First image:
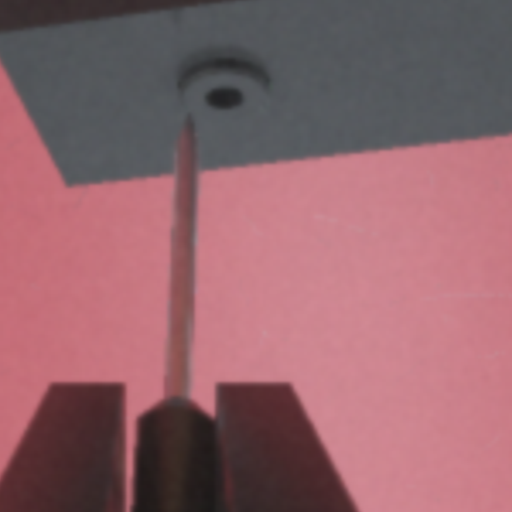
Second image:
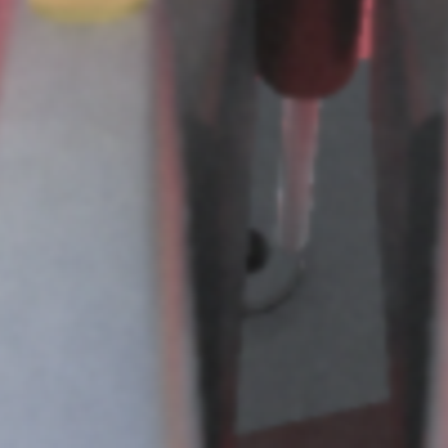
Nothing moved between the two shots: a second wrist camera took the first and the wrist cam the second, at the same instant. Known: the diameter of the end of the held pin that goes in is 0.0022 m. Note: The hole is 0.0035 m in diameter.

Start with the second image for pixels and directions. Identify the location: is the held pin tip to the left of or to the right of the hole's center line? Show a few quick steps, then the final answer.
Tip at (290, 254), hole at (246, 251)
Gap along the axis ≈ 2.7 mm
Pushed straight in, it lands at (290, 271)
Its miss has a component of 44.0 px to the right
Scale that way ≈ 14.0 px/mm
Offset = 44.0 / 14.0 = 3.1 mm
Answer: Right
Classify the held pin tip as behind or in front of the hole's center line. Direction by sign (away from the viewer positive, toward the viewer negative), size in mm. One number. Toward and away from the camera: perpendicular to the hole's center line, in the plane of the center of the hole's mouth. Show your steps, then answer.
The second image: tip at (290, 254), hole at (246, 251)
The first image: tip at (189, 114), hole at (224, 98)
Let g be the gap along the axis, d the offset away from the second image's camera, and s the offset to the right in the second image
s ≈ 3.1 mm
In the second image it looks -0.4 mm out along the axis: 0.41 g + 0.91 d - 0.02 s = -0.4
In the first image it looks 1.3 mm out along the axis: 0.82 g + 0.57 d = 1.3
Solving: g = 2.7 mm, d = -1.6 mm
Answer: -1.6
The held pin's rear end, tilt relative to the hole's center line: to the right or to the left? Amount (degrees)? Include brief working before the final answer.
Tip at (290, 254)
30 mm back along its center line: (306, 47)
If it were straight, that would be at (286, 36)
The difference has a component of 18.7 px to the right
At about 16.74 px/mm, that's 18.7 / 16.74 = 1.1 mm
Its rear end leans asin(1.1 / 30) = 2° that way, so its tip points to the left
Answer: 2° right
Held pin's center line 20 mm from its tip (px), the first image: (181, 315)
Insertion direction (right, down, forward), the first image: [0.00, -0.85, 0.53]
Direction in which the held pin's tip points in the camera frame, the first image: [0.04, -0.83, 0.55]
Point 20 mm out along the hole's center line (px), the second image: (239, 116)
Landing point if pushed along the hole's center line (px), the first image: (188, 88)
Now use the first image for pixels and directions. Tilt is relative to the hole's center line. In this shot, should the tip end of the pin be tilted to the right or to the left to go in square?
It should be tilted to the left.
